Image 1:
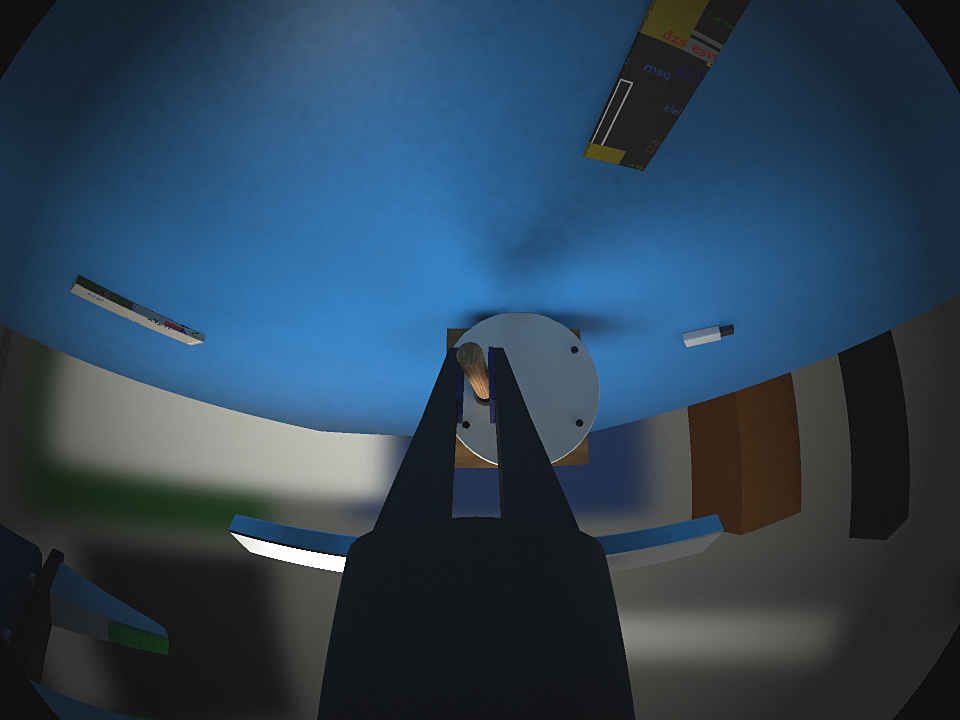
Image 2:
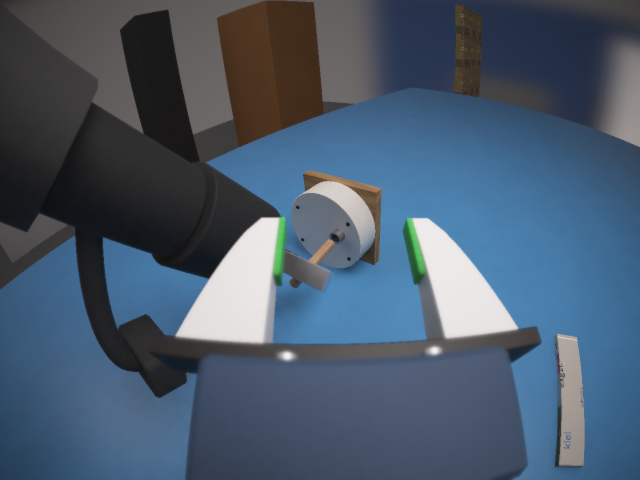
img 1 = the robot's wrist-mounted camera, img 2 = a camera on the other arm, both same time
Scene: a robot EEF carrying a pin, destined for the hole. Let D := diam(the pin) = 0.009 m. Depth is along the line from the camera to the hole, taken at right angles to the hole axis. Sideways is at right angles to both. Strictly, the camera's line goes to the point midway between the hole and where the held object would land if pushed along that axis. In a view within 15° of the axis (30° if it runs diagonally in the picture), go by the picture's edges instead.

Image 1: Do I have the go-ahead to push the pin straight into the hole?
Not yet. Swing the pin's back end 6° right, pivoting on its tip. Shift the pin 0.6 mm right. Then guide it straight in.
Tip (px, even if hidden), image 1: [484, 390]
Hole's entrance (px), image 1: [485, 393]
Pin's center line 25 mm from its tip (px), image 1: [480, 379]
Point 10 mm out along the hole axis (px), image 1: [486, 390]
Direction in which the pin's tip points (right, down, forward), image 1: [0.11, 0.28, 0.95]
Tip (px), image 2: [331, 242]
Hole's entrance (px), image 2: [334, 238]
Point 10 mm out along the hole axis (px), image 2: [328, 243]
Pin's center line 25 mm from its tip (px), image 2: [317, 257]
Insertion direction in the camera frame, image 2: [0.61, -0.51, 0.60]
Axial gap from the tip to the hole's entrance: 7.3 mm
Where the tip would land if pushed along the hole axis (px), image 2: [335, 239]
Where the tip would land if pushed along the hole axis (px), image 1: [484, 393]
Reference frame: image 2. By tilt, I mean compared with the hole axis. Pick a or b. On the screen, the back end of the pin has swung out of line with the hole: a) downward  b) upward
a
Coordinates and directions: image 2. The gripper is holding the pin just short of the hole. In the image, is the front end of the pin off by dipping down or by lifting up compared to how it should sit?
up
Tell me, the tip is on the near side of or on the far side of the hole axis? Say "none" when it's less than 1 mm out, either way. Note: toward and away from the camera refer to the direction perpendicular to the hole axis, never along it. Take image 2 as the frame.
none
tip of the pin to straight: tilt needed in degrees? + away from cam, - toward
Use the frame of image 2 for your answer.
-4°
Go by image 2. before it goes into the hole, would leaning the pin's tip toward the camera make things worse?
no
